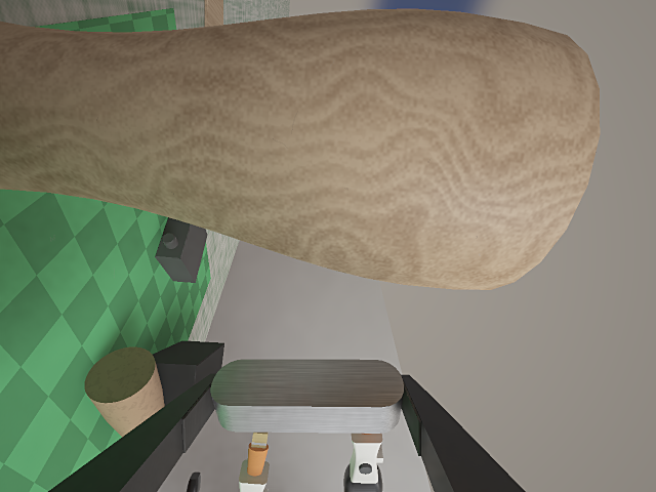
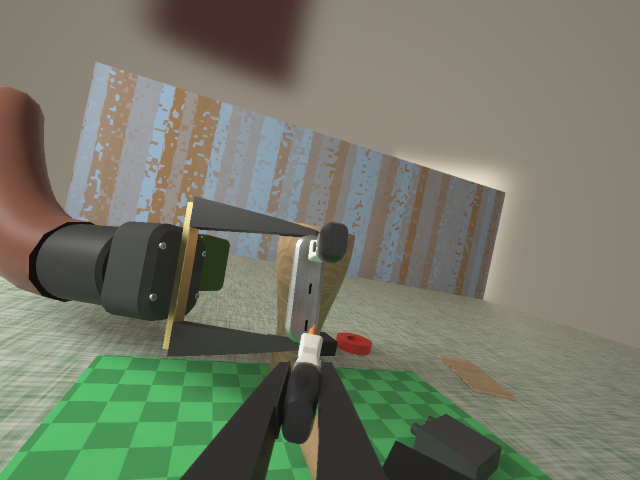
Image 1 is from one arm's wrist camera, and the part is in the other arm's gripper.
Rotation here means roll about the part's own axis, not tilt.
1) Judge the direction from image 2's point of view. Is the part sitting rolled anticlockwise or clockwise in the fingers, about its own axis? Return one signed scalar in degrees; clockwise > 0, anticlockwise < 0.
11
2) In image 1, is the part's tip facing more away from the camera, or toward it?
Toward
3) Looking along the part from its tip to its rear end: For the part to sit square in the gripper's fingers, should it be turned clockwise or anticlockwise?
Clockwise
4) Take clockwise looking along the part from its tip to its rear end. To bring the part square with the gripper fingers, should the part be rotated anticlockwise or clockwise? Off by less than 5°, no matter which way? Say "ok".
Clockwise
